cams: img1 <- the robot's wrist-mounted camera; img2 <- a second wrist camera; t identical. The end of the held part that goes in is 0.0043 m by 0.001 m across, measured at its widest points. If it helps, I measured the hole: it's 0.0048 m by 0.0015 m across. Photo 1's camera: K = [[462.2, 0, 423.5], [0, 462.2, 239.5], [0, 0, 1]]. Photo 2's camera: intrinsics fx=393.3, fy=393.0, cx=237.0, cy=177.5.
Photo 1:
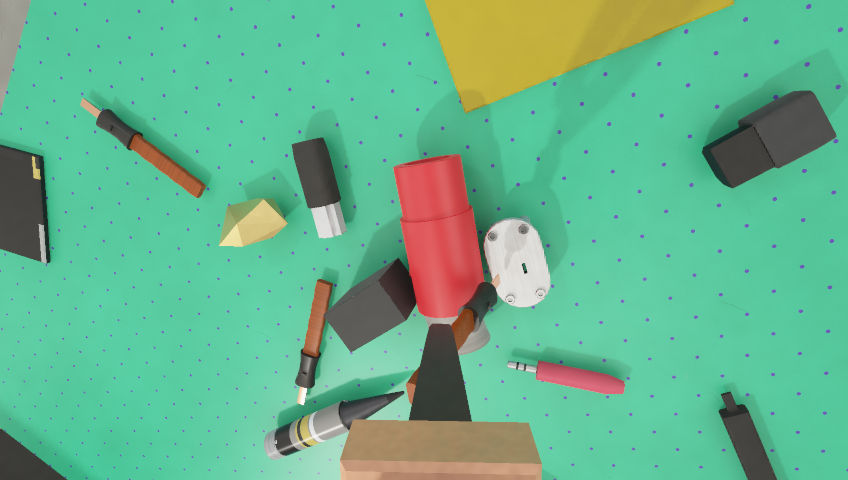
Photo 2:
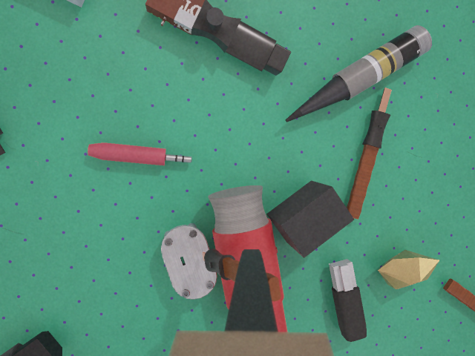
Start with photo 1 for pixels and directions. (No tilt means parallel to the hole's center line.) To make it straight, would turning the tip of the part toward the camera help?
No

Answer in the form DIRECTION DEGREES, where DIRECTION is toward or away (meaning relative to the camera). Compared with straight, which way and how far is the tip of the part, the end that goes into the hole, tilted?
toward 8

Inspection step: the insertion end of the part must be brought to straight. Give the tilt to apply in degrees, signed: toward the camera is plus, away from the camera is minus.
-8°

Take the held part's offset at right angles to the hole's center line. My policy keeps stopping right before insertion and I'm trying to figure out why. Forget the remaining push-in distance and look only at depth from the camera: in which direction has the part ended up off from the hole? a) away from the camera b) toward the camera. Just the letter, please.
a

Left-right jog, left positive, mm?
-10 mm

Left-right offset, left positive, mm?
10 mm

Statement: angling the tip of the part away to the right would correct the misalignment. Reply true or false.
false

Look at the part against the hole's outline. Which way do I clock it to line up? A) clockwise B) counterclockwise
B
